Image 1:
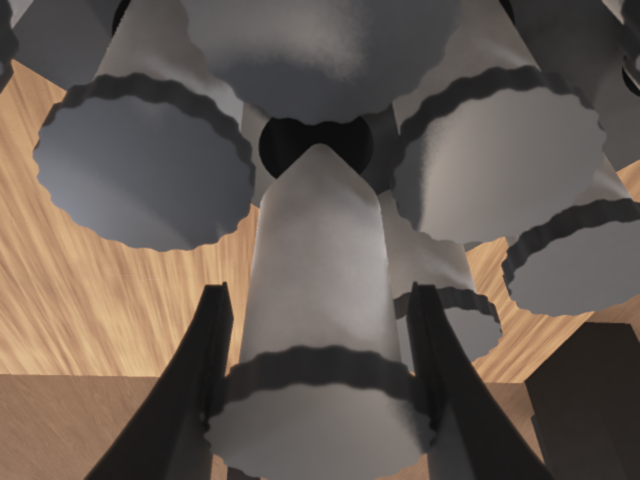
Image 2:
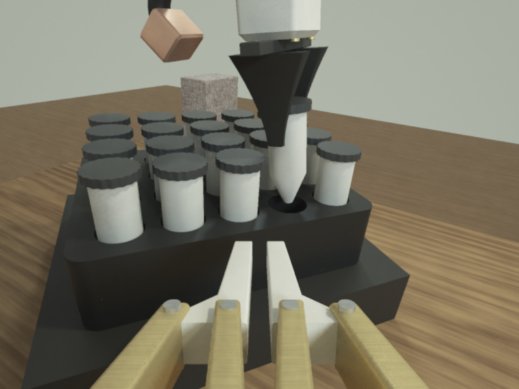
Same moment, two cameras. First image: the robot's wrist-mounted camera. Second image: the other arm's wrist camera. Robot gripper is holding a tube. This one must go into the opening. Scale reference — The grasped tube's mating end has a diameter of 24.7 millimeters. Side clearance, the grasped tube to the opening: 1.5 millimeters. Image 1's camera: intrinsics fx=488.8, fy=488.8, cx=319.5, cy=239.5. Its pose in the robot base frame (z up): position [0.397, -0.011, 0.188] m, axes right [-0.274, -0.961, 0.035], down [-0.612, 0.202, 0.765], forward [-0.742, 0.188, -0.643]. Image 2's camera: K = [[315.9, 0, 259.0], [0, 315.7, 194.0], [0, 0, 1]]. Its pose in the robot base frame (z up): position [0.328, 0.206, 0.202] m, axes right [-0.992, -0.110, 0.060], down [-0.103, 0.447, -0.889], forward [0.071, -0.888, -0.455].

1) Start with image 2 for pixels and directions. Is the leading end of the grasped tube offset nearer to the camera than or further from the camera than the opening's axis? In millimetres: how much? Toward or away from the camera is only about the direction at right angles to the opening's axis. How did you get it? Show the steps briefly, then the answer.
Image 2: tip at [288, 201], opening at [287, 203]
Image 1: tip at [320, 154], opening at [316, 150]
Let g be the gap along the axis, d the offset away from image 2's camera, and s the offset to the right in image 2
s ≈ 0.4 mm
In image 2 it looks 1.7 mm out along the axis: 0.88 g + 0.47 d = 1.7
In image 1 it looks 0.8 mm across the axis (right is positive): 0.98 d + 0.22 s = 0.8
Solving: g = 1.5 mm, d = 0.7 mm
Final answer: Further, 0.7 mm

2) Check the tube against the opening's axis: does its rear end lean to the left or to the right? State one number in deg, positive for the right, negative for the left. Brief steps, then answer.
Tip at [288, 201]
50 mm back along its center line: [286, 131]
If it were straight, that would be at [296, 132]
The difference has a component of 9.3 px to the left
At about 1.58 px/mm, that's 9.3 / 1.58 = 5.9 mm
Its rear end leans asin(5.9 / 50) = 7° that way, so its tip points to the right
Final answer: -7
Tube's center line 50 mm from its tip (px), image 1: [320, 326]
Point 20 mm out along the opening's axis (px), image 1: [319, 210]
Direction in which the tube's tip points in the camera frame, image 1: [0.00, -0.69, 0.73]
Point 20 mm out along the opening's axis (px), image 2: [290, 177]
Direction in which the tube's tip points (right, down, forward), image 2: [0.06, 0.89, 0.45]
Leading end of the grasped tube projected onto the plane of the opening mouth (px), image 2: [288, 203]
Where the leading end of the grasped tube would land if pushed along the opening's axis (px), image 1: [319, 150]

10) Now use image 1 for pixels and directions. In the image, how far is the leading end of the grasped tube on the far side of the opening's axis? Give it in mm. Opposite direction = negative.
0.2
